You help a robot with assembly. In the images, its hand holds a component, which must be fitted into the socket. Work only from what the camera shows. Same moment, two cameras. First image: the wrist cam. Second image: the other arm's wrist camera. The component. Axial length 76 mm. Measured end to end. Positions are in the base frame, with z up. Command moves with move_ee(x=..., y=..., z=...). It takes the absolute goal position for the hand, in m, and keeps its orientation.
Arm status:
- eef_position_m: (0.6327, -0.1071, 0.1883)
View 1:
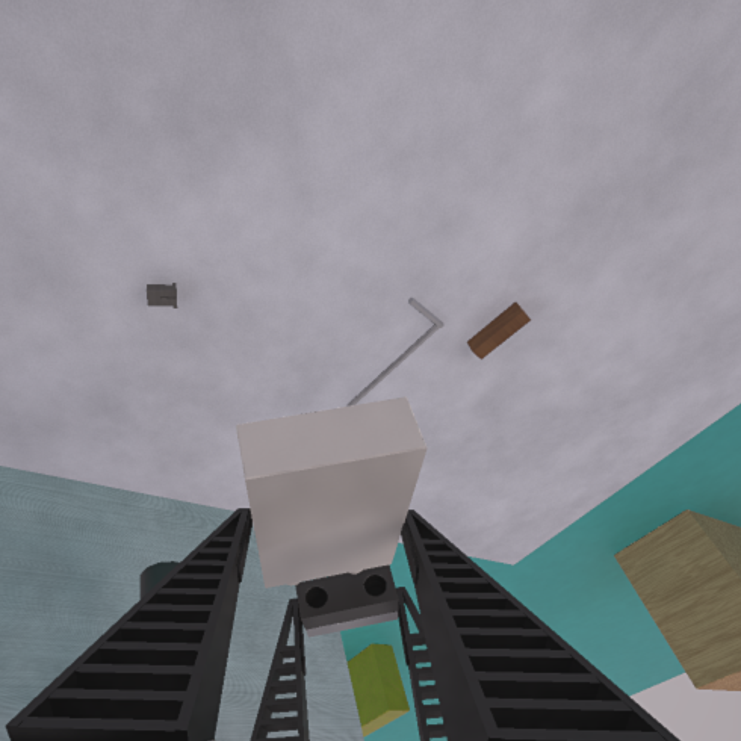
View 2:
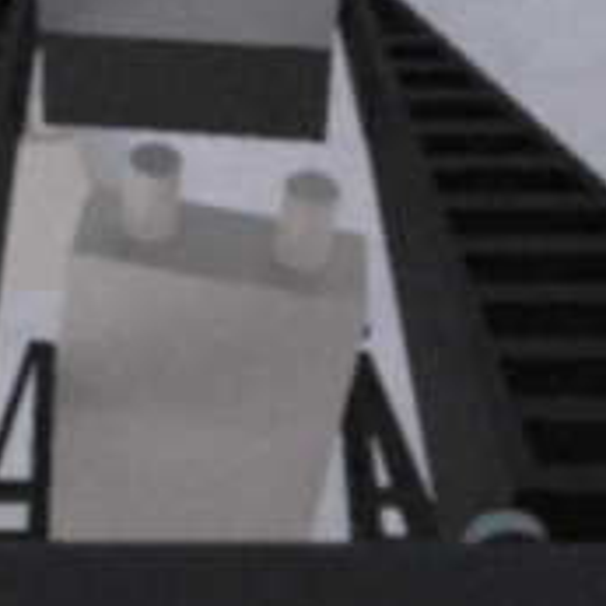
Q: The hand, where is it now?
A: (0.6327, -0.1071, 0.1883)
